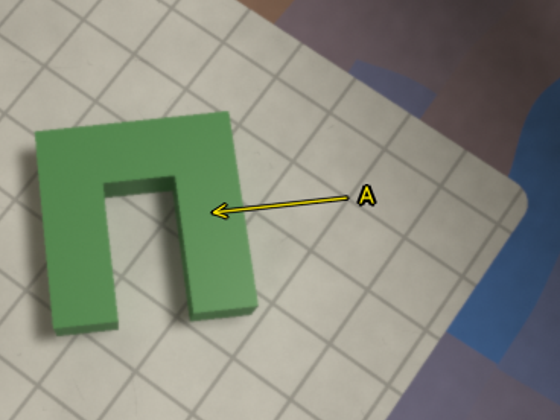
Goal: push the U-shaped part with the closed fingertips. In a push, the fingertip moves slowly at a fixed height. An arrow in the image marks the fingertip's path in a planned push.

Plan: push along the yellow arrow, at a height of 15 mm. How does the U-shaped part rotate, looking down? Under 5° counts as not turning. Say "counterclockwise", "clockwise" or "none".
none
